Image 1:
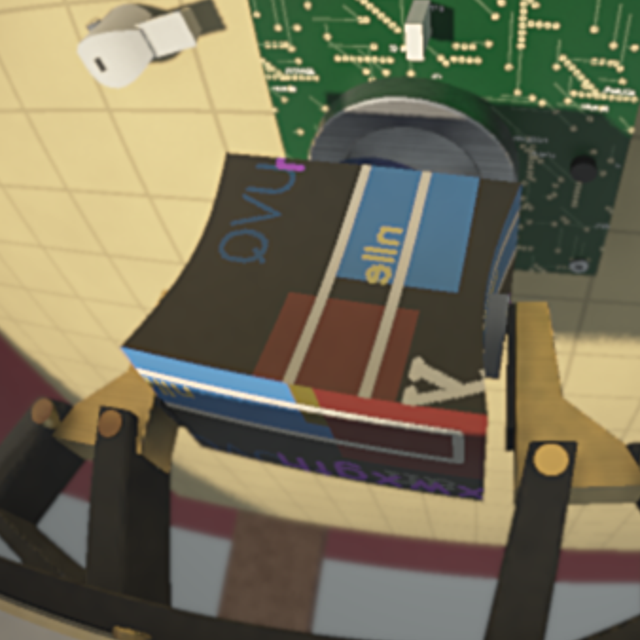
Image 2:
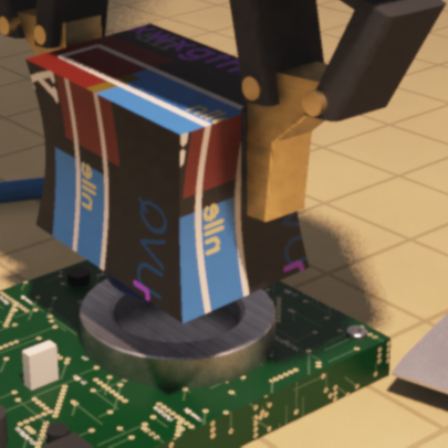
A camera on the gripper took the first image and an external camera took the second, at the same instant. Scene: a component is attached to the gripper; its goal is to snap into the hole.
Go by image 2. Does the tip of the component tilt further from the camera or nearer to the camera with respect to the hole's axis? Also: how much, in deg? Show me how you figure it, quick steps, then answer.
If it were straight, the component would be seen about 63° from end-on
It's seen about 59° from end-on
Its tail end leans 63 - 59 = 4° nearer to the camera, so its tip points further from the camera
=> Further, 4°

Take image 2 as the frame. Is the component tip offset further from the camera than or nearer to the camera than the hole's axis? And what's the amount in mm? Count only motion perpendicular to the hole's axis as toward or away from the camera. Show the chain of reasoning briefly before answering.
Image 2: tip at (166, 269), hole at (176, 307)
Image 1: tip at (382, 210), hole at (410, 183)
Let g be the gap along the axis, d the offset away from image 2's camera, and s the offset to the right in image 2
s ≈ -2.1 mm
In image 2 it looks 8.5 mm out along the axis: 0.88 g + 0.48 d = 8.5
In image 1 it looks -4.1 mm across the axis (right is positive): 0.9 d - 0.44 s = -4.1
Solving: g = 12.7 mm, d = -5.6 mm
=> Nearer, 5.6 mm

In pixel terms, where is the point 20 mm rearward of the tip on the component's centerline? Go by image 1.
(356, 292)

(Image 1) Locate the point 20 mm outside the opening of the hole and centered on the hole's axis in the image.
(393, 257)

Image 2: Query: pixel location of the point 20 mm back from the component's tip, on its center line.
(165, 191)

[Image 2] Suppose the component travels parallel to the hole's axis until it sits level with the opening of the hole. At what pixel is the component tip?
(167, 319)

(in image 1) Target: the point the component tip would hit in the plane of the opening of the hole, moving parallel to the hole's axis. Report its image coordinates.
(394, 165)
